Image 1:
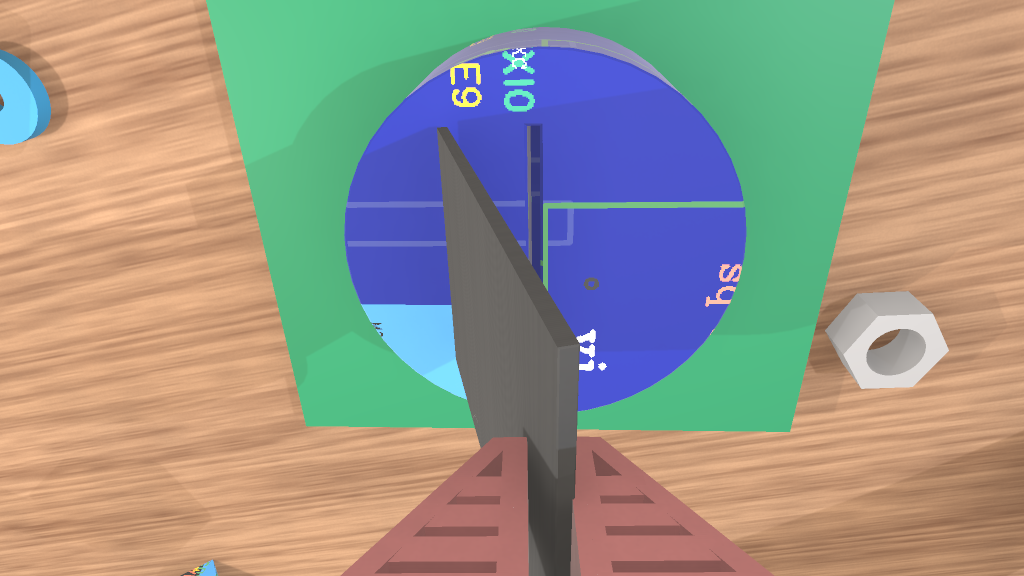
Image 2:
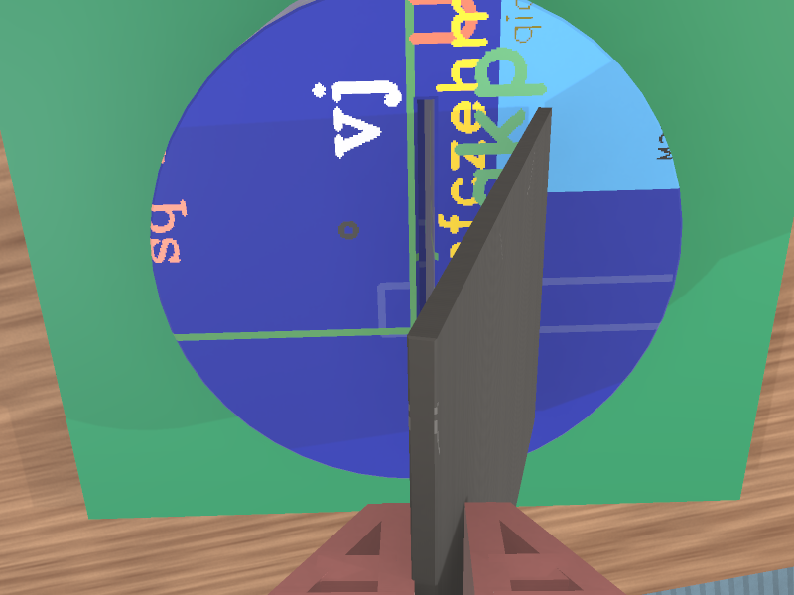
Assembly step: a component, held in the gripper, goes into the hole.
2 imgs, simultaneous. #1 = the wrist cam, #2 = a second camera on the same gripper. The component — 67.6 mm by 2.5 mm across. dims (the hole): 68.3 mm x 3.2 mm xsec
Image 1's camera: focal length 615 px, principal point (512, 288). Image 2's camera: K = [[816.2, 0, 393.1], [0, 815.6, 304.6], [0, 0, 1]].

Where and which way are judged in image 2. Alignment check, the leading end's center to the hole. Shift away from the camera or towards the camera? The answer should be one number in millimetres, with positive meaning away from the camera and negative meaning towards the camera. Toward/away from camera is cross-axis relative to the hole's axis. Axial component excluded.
-7.2
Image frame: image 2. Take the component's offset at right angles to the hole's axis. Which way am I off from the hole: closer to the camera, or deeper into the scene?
Deeper into the scene.
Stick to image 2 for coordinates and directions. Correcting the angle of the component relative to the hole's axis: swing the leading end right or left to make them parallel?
left
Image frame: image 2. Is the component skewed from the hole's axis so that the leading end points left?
no
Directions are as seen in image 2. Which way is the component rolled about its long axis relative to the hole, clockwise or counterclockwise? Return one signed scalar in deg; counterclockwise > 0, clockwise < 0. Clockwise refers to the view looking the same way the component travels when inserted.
0
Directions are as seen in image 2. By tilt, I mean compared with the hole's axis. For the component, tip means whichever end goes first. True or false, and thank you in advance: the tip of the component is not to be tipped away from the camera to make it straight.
True
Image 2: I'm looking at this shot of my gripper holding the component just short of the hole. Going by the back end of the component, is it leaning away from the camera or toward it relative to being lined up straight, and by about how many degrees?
Toward the camera, 5°
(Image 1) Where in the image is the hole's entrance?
(534, 254)
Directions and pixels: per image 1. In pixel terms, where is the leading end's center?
(451, 254)
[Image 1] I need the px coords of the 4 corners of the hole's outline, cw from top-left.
(526, 126), (539, 126), (540, 359), (530, 359)
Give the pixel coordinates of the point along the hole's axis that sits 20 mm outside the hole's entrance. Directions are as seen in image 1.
(533, 289)
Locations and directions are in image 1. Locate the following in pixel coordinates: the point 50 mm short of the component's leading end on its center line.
(490, 359)
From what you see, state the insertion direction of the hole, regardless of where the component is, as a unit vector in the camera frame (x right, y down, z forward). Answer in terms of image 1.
[0.05, -0.47, 0.88]
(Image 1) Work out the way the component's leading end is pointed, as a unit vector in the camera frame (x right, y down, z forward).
[-0.23, -0.46, 0.86]
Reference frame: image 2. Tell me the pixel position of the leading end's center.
(536, 276)
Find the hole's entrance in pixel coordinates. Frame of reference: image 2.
(427, 270)
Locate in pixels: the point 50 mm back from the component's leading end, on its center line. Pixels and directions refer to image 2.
(498, 401)
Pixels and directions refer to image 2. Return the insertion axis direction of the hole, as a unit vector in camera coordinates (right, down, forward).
[-0.02, -0.42, 0.91]
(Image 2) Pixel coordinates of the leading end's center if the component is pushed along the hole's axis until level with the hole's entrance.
(534, 272)
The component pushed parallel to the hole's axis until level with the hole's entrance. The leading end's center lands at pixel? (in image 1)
(452, 250)
